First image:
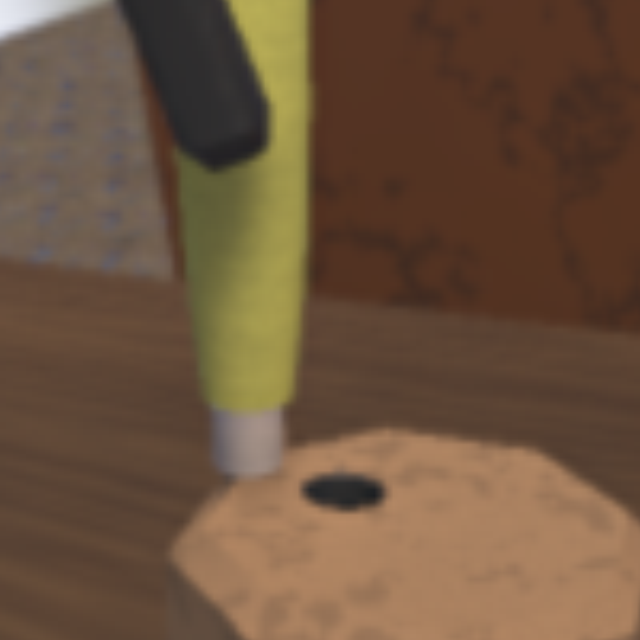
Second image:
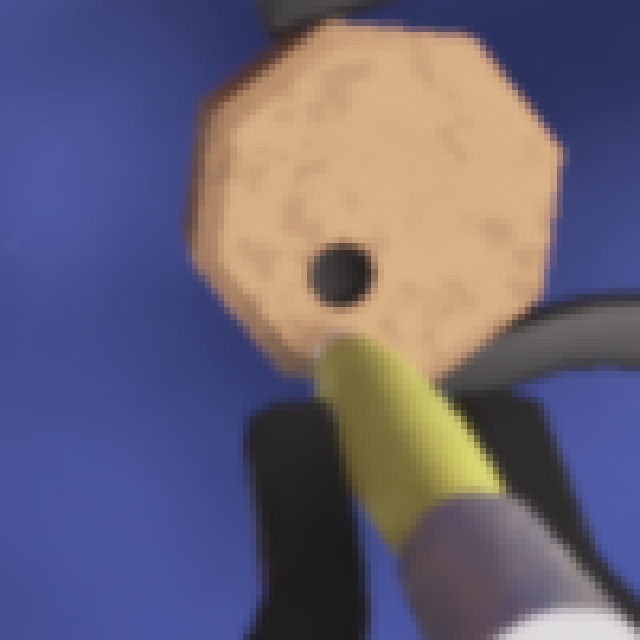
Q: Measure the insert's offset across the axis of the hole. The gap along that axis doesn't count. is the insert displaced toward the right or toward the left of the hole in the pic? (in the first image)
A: toward the left

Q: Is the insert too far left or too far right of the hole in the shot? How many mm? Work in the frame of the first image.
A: Left, 6.3 mm

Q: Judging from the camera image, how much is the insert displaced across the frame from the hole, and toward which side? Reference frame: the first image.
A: 6.3 mm toward the left

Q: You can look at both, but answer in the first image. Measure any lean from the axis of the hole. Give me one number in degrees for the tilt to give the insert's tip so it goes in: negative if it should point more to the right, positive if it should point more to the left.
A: +3°

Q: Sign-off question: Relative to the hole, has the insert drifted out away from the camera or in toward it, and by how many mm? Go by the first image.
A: Out away from the camera, 0.9 mm
